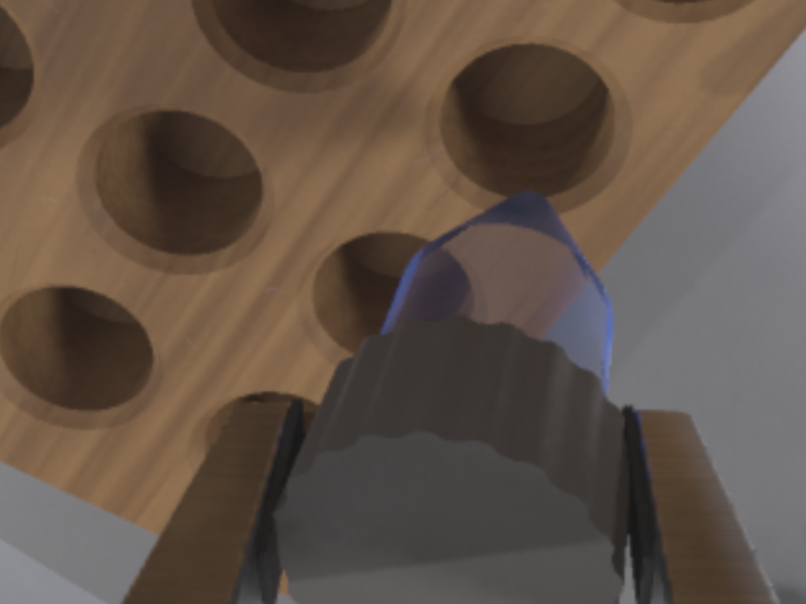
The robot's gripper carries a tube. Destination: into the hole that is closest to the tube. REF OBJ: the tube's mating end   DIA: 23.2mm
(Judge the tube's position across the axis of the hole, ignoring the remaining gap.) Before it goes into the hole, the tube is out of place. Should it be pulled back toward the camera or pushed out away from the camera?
Pulled back
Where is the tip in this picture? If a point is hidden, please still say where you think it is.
(529, 211)
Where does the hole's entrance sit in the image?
(527, 130)
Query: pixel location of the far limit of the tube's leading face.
(529, 230)
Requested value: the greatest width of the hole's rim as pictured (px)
178
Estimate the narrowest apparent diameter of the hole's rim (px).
156
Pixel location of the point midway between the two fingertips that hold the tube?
(462, 429)
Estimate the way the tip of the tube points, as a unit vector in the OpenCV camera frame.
[0.19, -0.42, 0.89]
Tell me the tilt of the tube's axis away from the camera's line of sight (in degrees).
33
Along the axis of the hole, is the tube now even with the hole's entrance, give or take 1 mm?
no
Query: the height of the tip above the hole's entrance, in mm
15.4
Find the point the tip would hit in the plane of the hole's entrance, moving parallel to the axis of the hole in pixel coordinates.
(527, 149)
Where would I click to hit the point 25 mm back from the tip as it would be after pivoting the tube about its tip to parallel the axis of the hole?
(533, 342)
